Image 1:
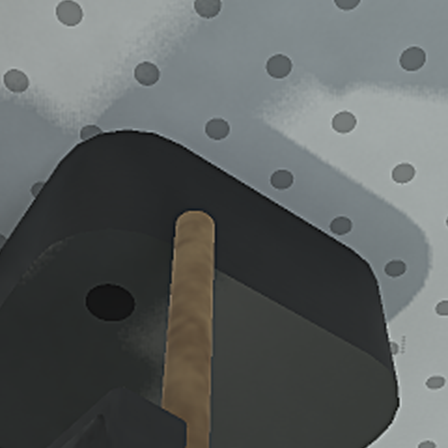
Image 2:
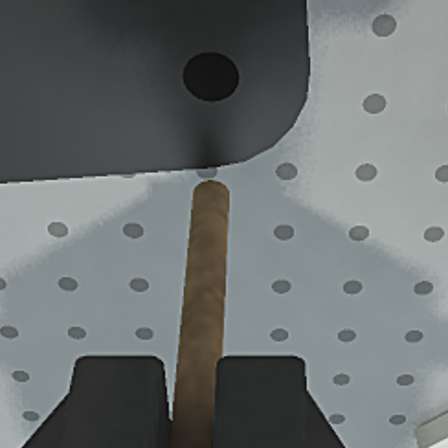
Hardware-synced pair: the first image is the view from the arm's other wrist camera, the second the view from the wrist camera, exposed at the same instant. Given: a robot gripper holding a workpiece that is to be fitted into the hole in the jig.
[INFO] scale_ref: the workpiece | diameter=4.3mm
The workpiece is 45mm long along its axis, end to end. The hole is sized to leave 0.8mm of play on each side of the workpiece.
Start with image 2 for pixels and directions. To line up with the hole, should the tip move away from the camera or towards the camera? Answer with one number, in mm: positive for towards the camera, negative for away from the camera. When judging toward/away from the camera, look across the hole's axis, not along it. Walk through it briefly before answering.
Image 2: tip at (211, 194), hole at (211, 77)
Image 1: tip at (195, 226), hole at (110, 303)
Let g be the gap along the axis, d the offset away from image 2's camera, and s the offset to the right in image 2
s ≈ 1.0 mm
In image 2 it looks 13.4 mm out along the axis: 0.51 g + 0.86 d - 0.01 s = 13.4
In image 1 it looks -9.9 mm out along the axis: 0.66 g - 0.62 d - 0.43 s = -9.9
Solving: g = 0.2 mm, d = 15.5 mm
Answer: 15.5
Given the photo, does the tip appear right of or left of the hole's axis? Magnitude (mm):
Right, 1.0 mm
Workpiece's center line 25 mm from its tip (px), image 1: (186, 389)
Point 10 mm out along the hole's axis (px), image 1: (101, 361)
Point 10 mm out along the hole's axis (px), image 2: (206, 130)
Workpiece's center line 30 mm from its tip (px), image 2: (197, 398)
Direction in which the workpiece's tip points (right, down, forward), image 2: [0.00, -0.66, 0.75]
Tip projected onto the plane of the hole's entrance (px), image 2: (211, 194)
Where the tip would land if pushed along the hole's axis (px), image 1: (195, 225)
